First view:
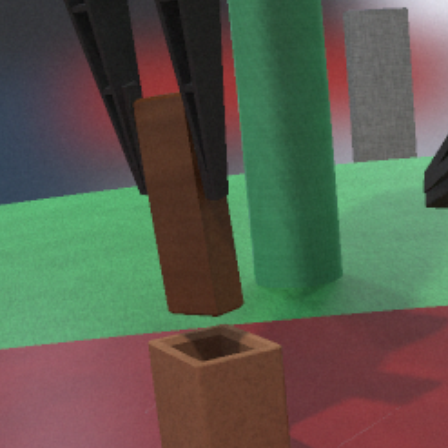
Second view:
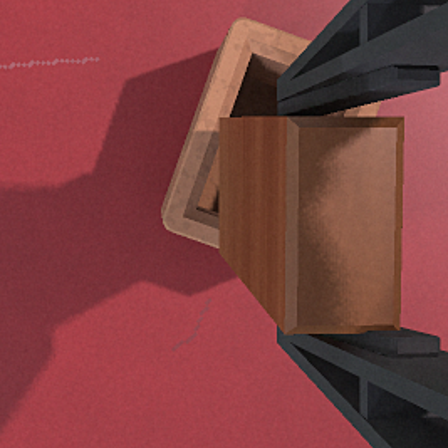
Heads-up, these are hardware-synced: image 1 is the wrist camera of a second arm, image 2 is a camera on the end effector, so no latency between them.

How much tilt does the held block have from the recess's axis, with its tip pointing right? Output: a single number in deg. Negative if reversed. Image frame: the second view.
-2
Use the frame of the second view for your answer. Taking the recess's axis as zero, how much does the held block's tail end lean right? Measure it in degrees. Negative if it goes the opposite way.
2
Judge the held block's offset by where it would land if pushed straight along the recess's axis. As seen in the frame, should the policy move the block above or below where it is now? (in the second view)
Above
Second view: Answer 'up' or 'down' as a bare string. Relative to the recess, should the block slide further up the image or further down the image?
up
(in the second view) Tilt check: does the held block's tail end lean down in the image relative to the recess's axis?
Yes
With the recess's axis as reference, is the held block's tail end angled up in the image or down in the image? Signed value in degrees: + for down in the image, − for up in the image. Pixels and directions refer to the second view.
3
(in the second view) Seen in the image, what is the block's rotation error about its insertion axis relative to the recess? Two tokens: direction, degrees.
anticlockwise 20
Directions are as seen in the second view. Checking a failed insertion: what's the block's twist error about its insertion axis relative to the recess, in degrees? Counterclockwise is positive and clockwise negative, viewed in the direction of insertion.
20°
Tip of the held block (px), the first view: (206, 310)
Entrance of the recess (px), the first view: (212, 343)
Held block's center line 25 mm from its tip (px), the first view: (191, 219)
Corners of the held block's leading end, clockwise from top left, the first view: (173, 313), (195, 305), (239, 307), (218, 316)
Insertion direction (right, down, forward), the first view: [0.07, 0.94, 0.34]
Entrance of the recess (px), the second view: (276, 149)
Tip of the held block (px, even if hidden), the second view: (254, 184)
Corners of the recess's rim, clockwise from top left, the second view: (253, 51), (355, 88), (298, 246), (196, 209)
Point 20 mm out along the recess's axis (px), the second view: (294, 146)
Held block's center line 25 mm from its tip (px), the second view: (283, 197)
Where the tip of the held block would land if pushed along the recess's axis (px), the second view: (249, 183)
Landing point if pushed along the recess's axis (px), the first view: (209, 337)
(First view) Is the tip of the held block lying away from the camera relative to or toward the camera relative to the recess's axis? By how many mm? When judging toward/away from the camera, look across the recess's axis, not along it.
6.4 mm away
